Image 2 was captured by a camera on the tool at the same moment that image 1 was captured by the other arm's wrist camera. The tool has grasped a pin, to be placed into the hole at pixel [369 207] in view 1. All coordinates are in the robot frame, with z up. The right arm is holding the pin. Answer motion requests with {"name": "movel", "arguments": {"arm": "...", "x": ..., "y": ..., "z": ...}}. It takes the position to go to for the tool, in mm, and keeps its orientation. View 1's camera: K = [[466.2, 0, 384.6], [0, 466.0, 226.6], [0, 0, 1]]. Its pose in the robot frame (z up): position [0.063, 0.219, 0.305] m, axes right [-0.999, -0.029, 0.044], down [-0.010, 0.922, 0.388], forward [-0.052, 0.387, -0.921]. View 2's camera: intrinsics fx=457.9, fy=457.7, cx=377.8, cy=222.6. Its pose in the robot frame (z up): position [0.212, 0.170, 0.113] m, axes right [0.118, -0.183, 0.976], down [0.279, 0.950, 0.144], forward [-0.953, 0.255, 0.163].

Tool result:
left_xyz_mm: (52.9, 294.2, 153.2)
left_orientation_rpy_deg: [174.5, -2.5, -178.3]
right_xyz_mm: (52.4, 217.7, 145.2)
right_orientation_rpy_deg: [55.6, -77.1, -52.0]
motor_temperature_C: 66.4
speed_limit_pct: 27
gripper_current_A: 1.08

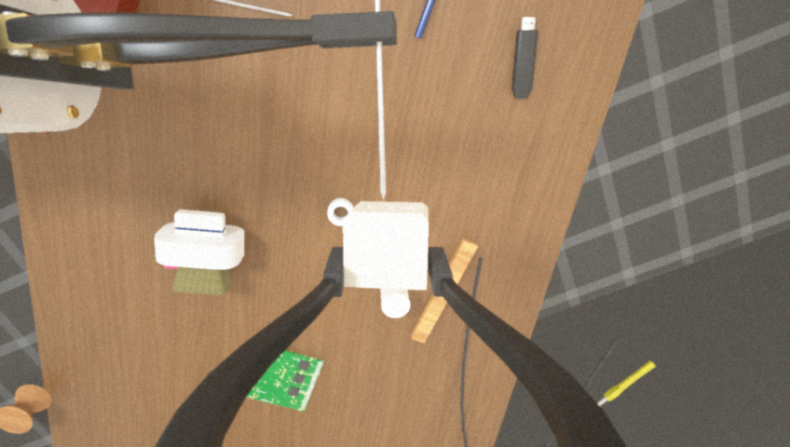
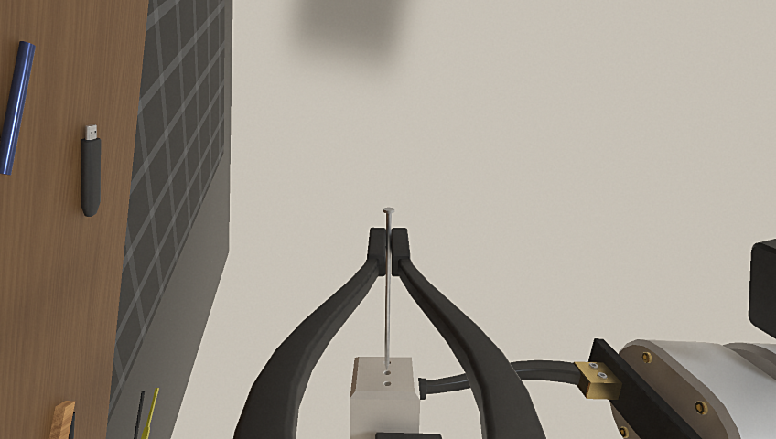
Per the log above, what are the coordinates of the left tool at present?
(52.9, 294.2, 153.2)
